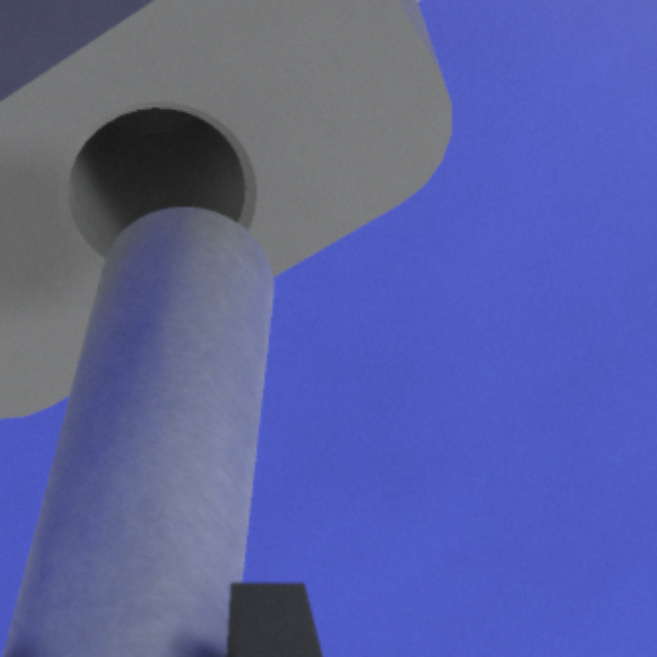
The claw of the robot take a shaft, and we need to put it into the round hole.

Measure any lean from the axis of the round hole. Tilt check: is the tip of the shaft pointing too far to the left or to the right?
right

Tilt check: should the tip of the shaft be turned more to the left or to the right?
left

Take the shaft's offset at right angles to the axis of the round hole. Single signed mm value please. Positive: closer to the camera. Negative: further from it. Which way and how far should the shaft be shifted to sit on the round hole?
3

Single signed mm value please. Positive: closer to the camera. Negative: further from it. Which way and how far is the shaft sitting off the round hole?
-3

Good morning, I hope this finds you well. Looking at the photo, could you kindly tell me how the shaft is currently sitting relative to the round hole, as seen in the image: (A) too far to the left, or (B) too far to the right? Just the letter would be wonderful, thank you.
B
